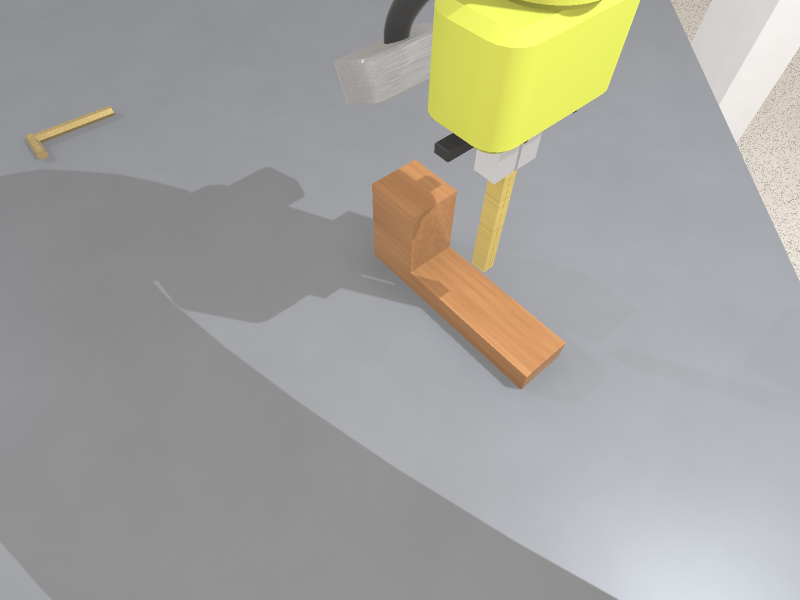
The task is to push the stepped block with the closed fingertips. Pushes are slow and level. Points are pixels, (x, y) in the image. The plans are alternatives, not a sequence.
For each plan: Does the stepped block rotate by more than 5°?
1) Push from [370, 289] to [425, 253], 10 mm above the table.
Yes
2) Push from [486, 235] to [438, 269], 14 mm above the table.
No
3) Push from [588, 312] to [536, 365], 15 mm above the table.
Yes
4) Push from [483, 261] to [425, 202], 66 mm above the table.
No
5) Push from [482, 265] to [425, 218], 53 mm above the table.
No
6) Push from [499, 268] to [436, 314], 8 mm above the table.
Yes
